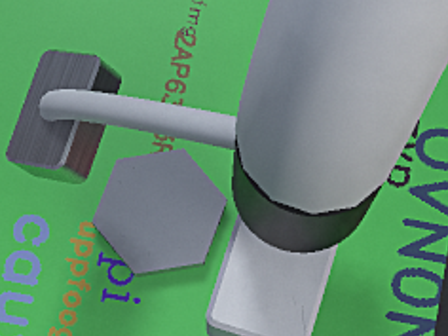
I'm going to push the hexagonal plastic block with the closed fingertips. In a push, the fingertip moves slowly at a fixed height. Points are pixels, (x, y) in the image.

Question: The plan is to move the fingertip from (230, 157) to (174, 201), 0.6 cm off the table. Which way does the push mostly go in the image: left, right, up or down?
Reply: left

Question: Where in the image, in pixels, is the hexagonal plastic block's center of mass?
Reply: (160, 212)

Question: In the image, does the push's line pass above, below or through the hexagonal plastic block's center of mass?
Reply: Through it

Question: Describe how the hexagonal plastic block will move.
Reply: It slides along with almost no turn.
